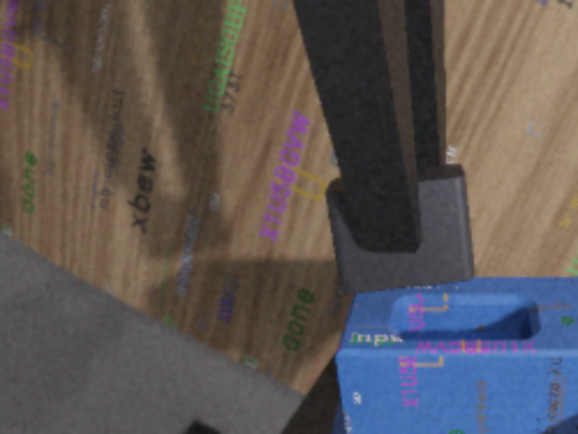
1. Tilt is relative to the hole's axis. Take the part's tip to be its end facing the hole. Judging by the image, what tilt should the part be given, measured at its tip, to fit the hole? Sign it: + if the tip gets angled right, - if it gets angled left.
-5°
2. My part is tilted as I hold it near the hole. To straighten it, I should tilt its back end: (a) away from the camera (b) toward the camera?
b
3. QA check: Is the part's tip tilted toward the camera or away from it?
The tip is tilted 8° toward the camera.
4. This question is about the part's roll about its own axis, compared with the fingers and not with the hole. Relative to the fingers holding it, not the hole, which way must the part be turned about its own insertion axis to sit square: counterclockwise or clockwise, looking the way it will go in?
Clockwise
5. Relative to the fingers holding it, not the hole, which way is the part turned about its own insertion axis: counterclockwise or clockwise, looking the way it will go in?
Counterclockwise
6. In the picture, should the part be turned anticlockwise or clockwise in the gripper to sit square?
clockwise
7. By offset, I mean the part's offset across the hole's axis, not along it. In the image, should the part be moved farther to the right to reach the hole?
Yes
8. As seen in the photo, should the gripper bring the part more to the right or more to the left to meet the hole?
It should bring it more to the right.
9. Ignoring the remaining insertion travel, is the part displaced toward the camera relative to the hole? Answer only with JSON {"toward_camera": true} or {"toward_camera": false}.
{"toward_camera": true}
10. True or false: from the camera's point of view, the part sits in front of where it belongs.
True
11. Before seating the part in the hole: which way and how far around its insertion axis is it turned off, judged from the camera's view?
counterclockwise 5°
